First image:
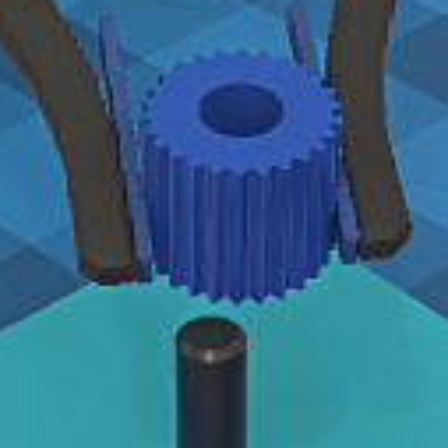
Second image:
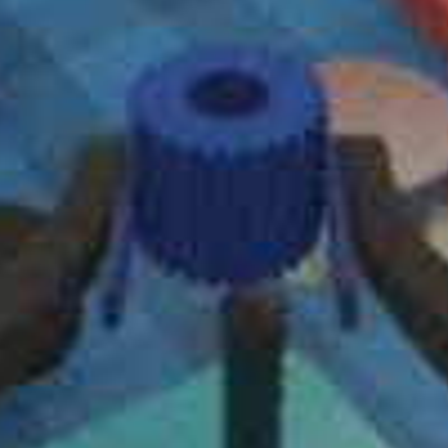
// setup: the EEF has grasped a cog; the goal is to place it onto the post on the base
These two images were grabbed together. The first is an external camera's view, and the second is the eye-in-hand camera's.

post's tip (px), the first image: (210, 332)
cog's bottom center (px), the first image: (238, 238)
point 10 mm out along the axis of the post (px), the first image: (210, 269)
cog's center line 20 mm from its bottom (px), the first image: (240, 112)
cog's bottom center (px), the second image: (228, 226)
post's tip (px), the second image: (254, 301)
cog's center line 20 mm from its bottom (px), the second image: (228, 96)
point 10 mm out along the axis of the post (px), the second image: (255, 250)
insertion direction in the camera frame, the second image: [0.00, 0.83, 0.56]
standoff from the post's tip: 14.4 mm
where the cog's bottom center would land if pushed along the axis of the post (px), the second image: (228, 301)
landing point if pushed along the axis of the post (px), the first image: (237, 329)
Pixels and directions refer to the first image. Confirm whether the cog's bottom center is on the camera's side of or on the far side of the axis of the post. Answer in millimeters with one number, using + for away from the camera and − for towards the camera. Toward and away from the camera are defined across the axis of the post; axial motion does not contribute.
+0.5
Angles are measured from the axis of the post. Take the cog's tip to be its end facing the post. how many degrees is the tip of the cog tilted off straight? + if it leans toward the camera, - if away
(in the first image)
-5°
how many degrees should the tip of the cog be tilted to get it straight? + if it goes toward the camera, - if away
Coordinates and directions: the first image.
+5°
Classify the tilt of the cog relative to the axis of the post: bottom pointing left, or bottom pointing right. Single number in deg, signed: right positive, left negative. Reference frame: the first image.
-1
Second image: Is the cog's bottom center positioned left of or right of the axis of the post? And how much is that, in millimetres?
left, 3.4 mm
